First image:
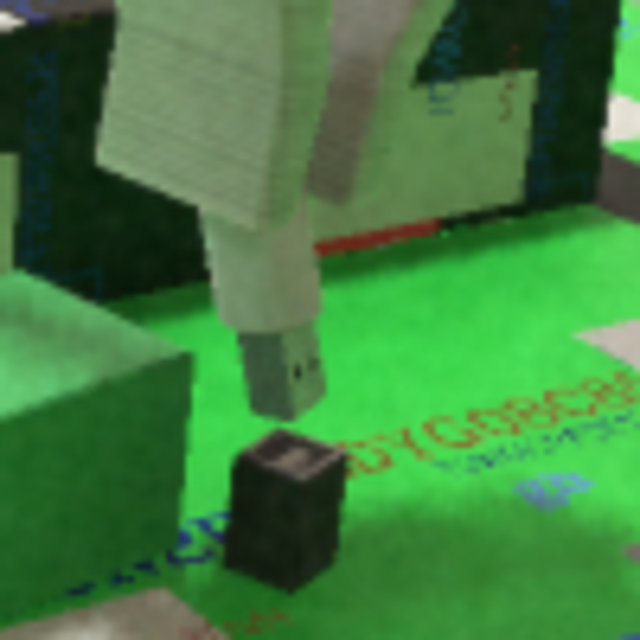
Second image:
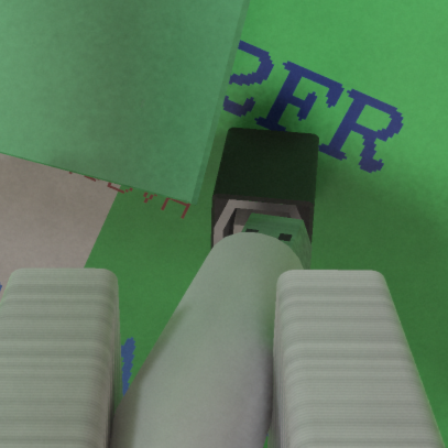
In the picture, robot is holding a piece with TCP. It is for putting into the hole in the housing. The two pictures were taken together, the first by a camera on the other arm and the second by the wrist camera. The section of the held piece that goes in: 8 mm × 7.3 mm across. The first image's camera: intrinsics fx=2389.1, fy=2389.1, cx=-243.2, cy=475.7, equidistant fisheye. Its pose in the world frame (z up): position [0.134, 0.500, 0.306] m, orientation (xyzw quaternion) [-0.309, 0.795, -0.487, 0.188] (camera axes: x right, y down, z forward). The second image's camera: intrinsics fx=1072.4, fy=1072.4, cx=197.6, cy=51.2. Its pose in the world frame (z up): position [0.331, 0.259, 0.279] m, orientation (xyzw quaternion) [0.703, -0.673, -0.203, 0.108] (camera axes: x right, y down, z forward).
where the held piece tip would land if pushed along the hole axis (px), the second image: (278, 222)
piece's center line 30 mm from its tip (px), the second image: (212, 386)
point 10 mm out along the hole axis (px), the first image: (300, 378)
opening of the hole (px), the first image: (292, 452)
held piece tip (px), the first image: (286, 407)
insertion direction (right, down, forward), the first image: [0.00, 0.89, 0.45]
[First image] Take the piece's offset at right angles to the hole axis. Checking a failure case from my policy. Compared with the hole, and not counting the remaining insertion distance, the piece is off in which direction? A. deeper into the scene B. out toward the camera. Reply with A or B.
A
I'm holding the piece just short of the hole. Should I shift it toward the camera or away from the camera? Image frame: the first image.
I should shift it toward the camera.
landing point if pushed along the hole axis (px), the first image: (283, 441)
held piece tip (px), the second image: (275, 246)
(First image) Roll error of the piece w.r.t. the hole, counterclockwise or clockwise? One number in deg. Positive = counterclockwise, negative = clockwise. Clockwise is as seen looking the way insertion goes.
0
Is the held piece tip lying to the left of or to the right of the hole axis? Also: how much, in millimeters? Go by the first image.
left, 1.3 mm
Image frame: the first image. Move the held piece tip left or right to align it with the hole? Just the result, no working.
right
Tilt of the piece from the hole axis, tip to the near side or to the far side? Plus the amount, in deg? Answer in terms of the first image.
0°
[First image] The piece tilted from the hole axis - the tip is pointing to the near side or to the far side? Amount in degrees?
0°
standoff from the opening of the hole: 4.6 mm
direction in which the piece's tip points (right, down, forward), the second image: [0.24, -0.21, 0.95]
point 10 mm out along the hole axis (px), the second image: (252, 294)
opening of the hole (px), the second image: (260, 239)
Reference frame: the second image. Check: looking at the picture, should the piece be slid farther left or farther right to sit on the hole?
Farther left
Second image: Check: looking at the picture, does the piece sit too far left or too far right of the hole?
Too far right
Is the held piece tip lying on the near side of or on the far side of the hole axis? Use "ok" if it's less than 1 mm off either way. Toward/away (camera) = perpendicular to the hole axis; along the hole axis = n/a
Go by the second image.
near side
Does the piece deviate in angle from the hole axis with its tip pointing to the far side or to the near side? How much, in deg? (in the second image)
far side, 12°
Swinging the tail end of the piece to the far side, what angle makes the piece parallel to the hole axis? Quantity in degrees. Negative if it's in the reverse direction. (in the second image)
12
